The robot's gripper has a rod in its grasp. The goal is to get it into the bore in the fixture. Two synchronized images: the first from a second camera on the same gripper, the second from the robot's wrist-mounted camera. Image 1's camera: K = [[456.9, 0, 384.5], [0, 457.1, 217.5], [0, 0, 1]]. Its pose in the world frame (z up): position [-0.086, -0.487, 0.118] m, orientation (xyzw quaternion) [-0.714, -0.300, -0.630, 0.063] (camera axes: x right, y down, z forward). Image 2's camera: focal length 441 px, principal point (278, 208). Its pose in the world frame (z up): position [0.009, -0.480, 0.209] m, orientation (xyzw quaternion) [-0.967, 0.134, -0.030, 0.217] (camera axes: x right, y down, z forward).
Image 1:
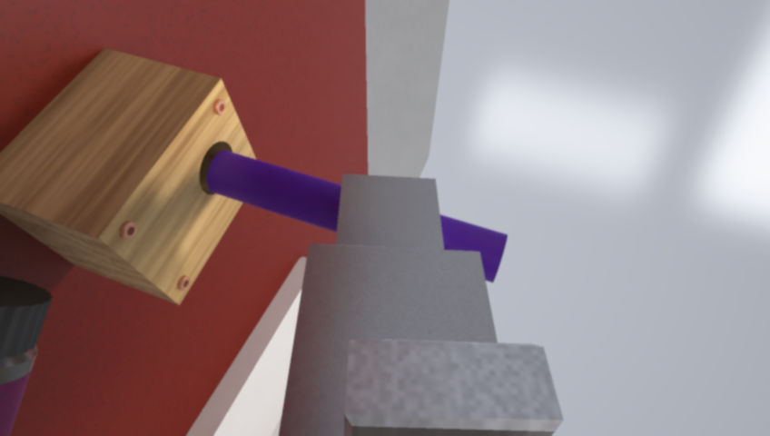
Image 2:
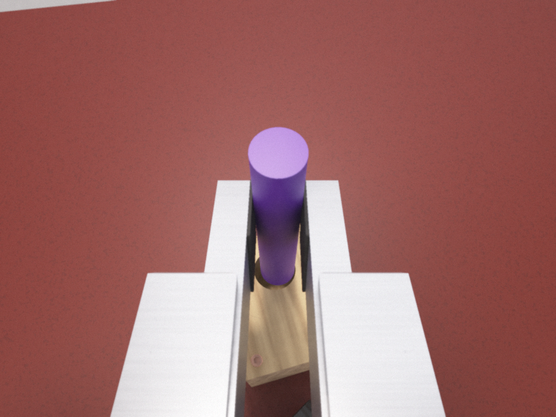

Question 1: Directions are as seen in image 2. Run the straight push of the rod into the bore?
Yes. It's lined up and straight, so guide it straight in.
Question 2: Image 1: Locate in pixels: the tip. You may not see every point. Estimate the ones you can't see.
(221, 172)
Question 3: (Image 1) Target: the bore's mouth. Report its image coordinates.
(217, 168)
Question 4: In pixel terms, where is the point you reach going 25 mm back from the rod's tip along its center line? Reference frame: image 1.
(295, 195)
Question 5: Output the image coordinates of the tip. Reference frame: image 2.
(277, 268)
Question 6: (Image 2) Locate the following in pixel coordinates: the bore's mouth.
(274, 269)
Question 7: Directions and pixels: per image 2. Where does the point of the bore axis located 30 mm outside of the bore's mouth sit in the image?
(274, 242)
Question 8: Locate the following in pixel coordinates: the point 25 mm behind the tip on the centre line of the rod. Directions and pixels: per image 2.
(277, 246)
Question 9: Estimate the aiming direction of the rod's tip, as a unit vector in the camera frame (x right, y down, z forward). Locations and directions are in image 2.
[0.00, 0.43, 0.90]
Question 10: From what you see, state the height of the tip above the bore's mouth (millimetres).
1.1
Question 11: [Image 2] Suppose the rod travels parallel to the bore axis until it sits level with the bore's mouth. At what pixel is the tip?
(277, 269)
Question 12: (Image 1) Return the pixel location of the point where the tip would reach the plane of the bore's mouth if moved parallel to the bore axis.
(218, 171)
